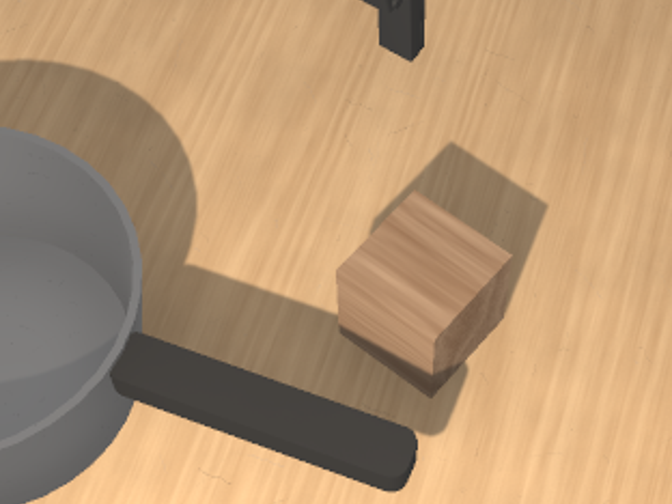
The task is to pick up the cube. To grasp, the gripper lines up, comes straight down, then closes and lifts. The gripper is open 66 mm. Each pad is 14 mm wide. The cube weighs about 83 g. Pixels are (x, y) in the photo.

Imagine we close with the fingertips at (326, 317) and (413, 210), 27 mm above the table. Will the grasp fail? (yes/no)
no
